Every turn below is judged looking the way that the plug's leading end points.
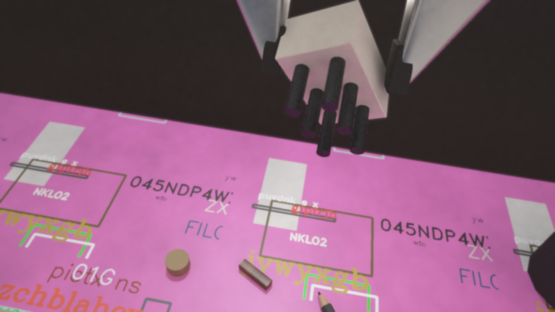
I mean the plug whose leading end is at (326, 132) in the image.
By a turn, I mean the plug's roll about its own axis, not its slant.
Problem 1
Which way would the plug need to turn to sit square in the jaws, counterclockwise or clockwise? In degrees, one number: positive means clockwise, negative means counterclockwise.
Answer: -28.4
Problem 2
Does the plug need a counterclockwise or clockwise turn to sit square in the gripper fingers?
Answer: counterclockwise
